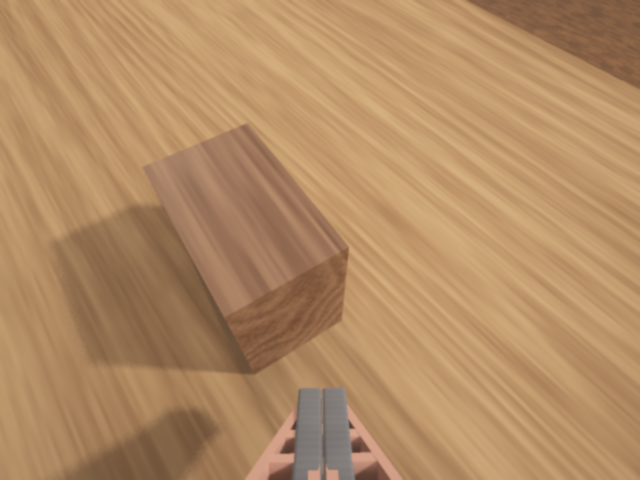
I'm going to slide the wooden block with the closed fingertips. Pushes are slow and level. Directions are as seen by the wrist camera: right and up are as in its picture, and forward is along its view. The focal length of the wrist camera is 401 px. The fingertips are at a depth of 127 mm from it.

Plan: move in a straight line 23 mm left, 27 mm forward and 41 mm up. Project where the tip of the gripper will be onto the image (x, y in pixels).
(262, 267)

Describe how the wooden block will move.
It slides along with almost no turn.

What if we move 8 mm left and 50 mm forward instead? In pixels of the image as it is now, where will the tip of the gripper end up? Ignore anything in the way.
(303, 357)

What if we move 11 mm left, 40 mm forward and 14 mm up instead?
(295, 329)

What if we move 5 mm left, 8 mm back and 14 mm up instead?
(304, 366)

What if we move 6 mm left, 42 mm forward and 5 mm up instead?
(308, 351)
